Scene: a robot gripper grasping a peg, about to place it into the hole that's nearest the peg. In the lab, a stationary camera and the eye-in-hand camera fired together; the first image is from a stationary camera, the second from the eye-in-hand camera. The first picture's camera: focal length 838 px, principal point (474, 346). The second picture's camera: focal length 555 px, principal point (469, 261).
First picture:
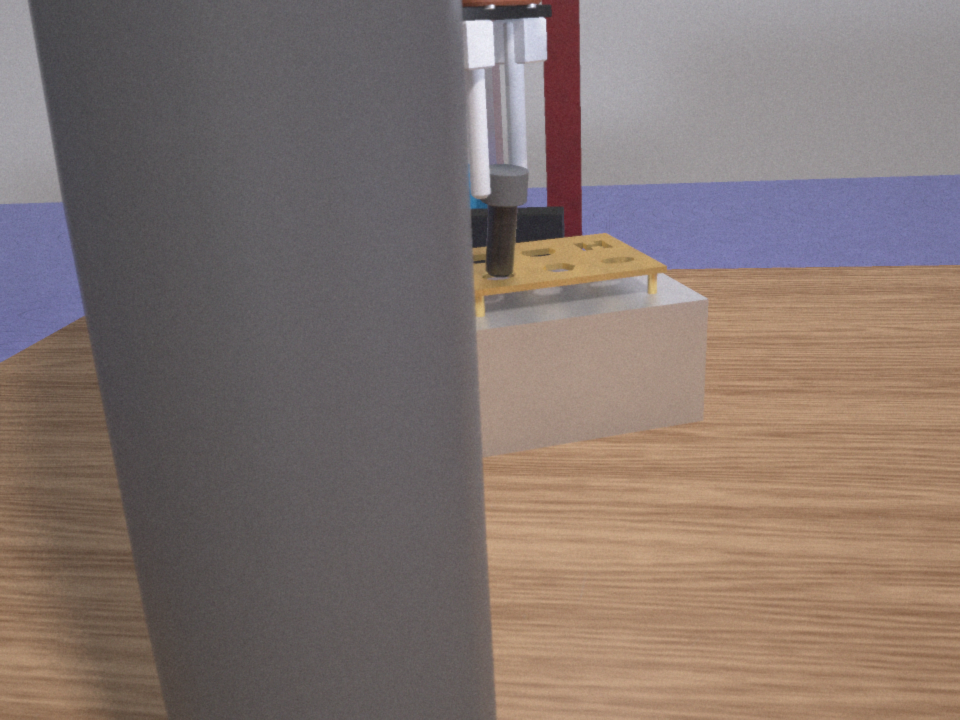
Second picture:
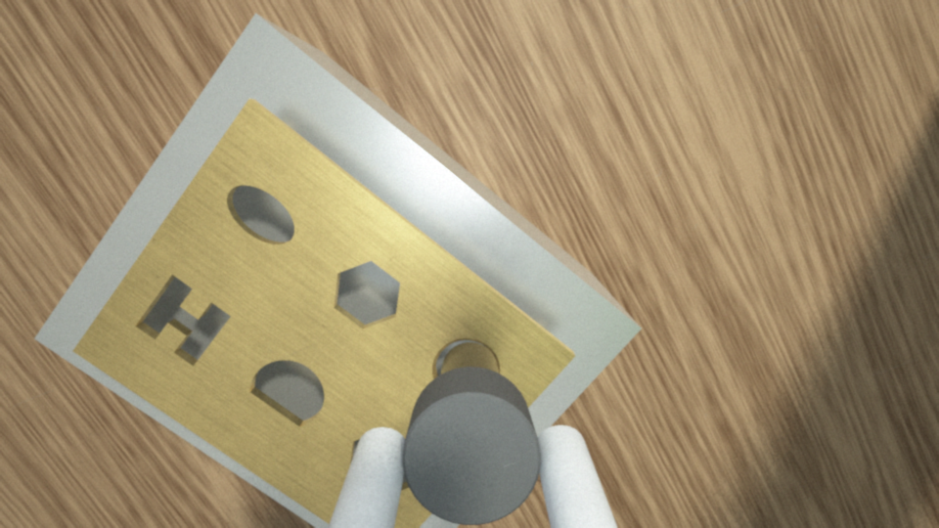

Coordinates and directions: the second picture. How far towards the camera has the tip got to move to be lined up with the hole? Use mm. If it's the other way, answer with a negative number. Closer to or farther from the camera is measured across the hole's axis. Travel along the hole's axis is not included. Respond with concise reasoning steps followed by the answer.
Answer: The second picture: tip at (469, 367), hole at (466, 370)
The first picture: tip at (499, 274), hole at (498, 274)
Let g be the gap along the axis, d the offset away from the second picture's camera, and s the offset to the right in the second picture
s ≈ 1.0 mm
In the second picture it looks -0.8 mm out along the axis: 0.4 g + 0.91 d - 0.01 s = -0.8
In the first picture it looks 0.4 mm out along the axis: 0.96 g + 0.16 d - 0.22 s = 0.4
Solving: g = 0.9 mm, d = -1.2 mm
Final answer: -1.2
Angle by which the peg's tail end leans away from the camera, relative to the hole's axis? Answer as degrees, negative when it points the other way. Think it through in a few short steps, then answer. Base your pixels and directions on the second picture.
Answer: If it were straight, the peg would be seen about 24° from end-on
It's seen about 16° from end-on
Its tail end leans 24 - 16 = 8° nearer to the camera, so its tip points further from the camera
Final answer: -8
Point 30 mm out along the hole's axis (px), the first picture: (495, 218)
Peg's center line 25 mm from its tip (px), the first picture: (501, 227)
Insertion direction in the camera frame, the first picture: [0.06, 0.93, 0.35]
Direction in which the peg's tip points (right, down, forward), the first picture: [-0.04, 0.90, 0.42]
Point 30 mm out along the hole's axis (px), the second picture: (465, 427)
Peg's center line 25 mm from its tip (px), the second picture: (470, 399)
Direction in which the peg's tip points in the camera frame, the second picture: [-0.01, -0.10, 1.00]
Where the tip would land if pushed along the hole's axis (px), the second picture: (469, 366)
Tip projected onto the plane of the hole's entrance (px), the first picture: (499, 275)
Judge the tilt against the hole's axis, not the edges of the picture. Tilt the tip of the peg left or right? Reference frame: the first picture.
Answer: Right
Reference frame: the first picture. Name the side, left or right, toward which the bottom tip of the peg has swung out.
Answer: left
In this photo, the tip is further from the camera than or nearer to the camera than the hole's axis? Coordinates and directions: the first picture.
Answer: Nearer
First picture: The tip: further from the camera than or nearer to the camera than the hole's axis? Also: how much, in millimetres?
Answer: 1.5 mm nearer
